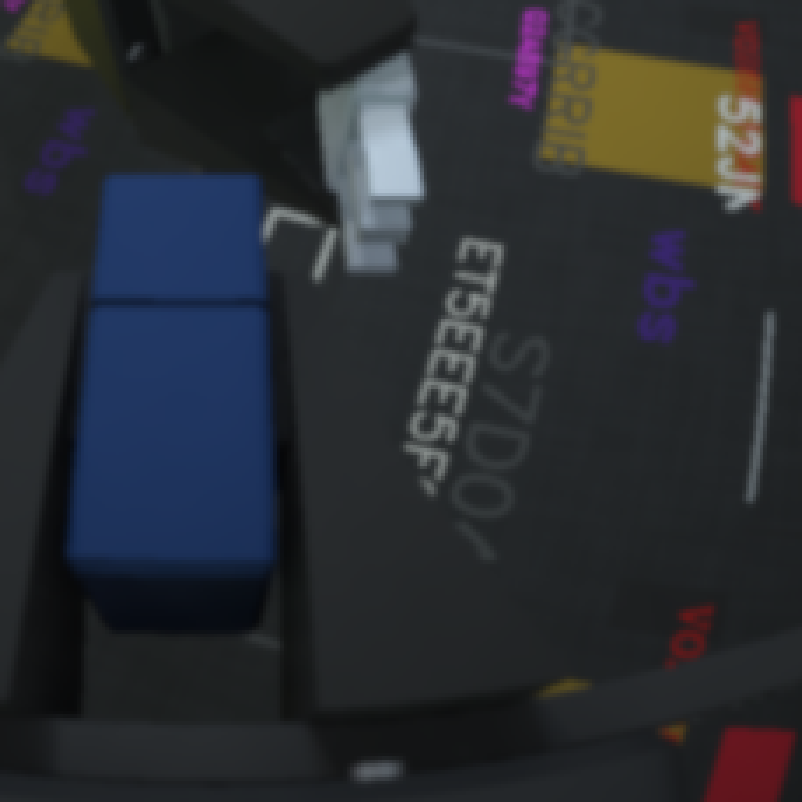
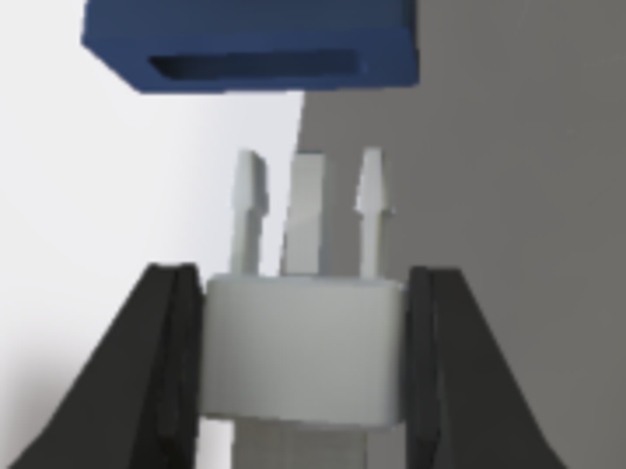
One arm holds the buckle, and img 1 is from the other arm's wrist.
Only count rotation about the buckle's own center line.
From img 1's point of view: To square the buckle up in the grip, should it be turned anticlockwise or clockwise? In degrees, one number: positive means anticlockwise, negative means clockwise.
11.6
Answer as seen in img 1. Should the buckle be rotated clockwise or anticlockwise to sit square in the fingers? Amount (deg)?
anticlockwise, 11.6°
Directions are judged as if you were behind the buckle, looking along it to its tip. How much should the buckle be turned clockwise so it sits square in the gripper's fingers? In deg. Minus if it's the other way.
11.6
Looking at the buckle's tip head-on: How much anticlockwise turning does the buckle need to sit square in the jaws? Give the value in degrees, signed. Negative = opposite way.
11.6
